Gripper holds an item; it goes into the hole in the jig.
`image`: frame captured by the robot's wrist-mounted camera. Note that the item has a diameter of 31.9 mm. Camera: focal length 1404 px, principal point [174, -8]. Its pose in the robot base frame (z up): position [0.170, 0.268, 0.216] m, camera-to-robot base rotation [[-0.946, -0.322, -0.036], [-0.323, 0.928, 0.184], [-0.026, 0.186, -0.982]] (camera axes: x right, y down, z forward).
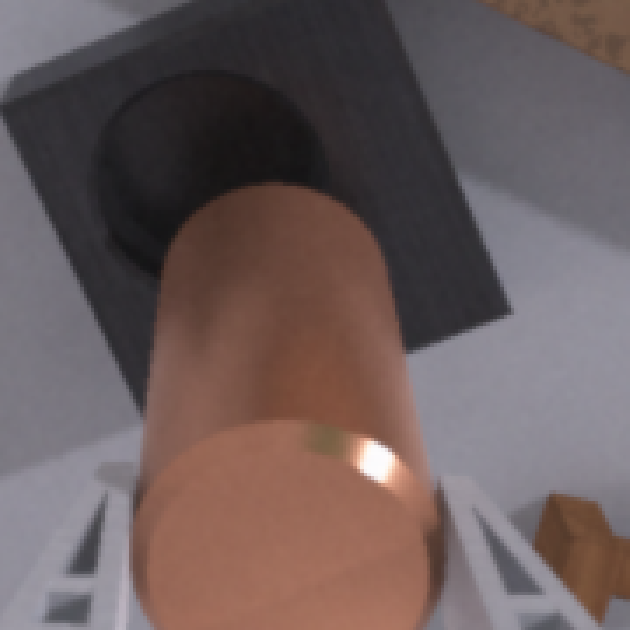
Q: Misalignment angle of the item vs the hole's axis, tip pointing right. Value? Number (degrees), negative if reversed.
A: 1

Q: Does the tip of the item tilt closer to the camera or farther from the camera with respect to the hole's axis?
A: Closer

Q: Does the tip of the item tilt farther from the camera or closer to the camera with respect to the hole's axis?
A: Closer

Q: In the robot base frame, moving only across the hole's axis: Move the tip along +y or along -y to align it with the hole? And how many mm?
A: -y, 8.4 mm

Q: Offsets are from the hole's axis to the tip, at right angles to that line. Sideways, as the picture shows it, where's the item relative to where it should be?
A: Too far right

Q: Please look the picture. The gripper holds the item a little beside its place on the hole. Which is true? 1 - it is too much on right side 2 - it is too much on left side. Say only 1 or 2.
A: 1

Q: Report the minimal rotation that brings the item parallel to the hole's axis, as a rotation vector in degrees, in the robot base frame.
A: [4, 0, 0]

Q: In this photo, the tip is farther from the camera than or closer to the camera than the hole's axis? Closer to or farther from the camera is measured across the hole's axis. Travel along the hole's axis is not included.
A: Farther

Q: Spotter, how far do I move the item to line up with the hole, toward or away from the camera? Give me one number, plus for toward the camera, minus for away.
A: +12.7 mm

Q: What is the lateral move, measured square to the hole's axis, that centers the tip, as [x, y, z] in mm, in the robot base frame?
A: [12.8, -8.4, 0.0]
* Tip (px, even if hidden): [274, 282]
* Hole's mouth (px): [209, 187]
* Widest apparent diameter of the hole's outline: 226 px
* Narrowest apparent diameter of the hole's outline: 215 px
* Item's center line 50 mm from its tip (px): [284, 493]
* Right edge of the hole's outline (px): [322, 181]
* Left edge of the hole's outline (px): [96, 193]
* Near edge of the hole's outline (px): [202, 78]
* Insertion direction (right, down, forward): [0.03, -0.19, 0.98]
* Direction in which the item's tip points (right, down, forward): [0.05, -0.26, 0.97]
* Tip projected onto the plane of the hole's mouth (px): [272, 267]
